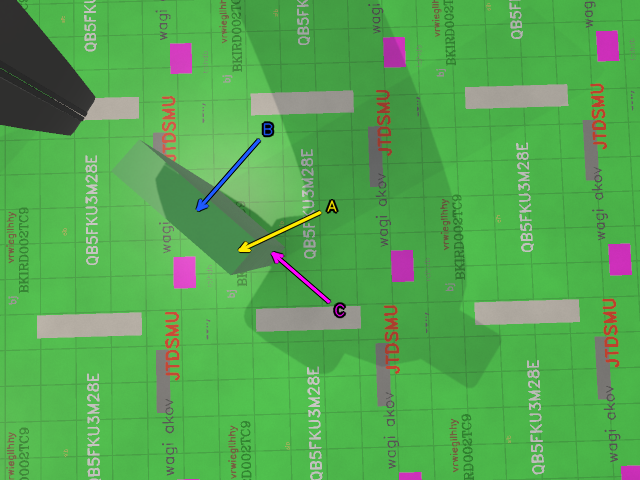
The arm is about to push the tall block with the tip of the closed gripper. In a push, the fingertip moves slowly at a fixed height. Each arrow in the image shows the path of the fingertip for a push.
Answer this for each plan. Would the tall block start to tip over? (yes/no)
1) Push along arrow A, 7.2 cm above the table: yes
